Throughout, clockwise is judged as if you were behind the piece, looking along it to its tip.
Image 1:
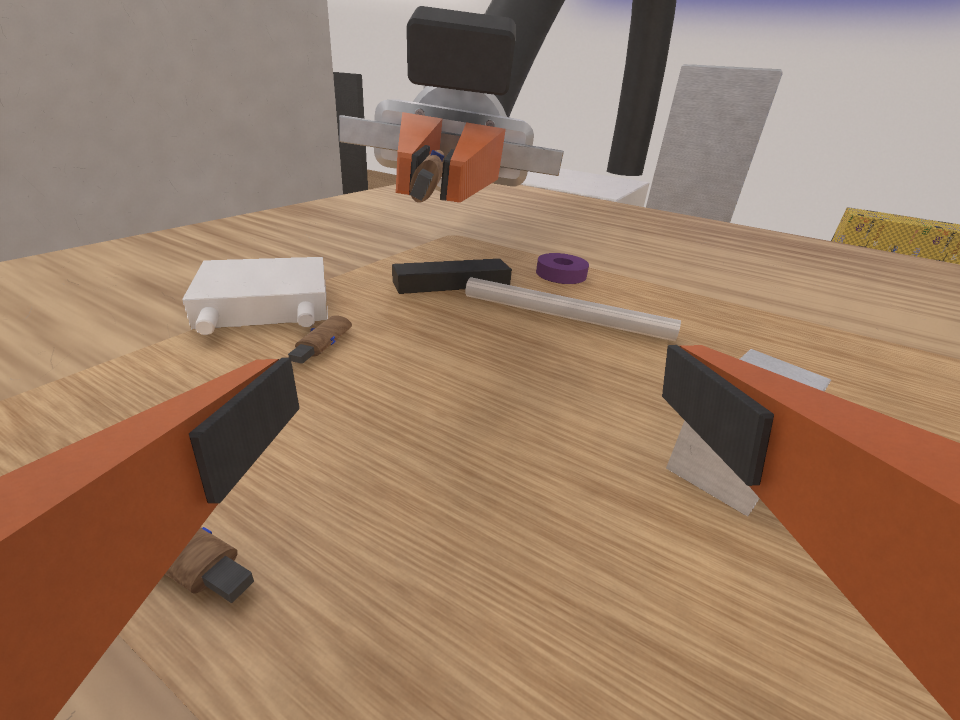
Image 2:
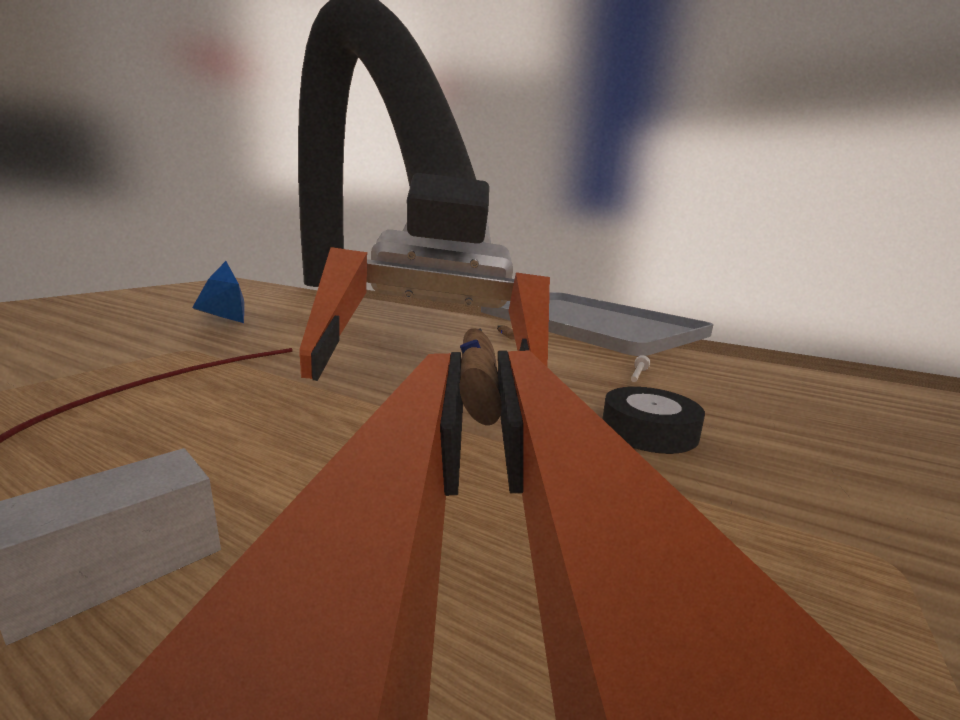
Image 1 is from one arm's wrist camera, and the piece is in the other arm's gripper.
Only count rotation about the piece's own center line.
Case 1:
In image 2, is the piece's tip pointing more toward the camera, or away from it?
away
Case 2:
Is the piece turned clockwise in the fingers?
no
